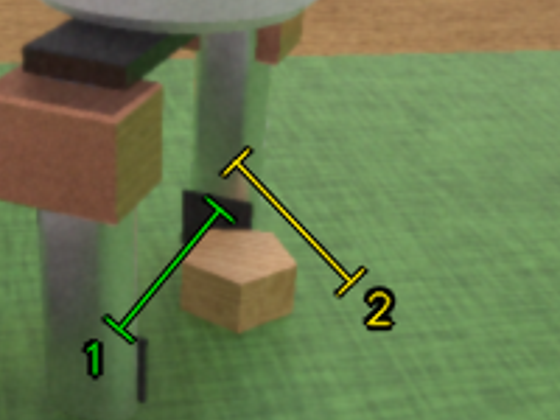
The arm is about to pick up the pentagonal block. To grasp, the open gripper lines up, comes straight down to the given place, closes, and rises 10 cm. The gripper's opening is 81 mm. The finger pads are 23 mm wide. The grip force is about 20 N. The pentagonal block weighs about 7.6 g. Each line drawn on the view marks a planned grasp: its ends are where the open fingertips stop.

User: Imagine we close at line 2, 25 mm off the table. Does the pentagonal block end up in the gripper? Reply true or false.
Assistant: false
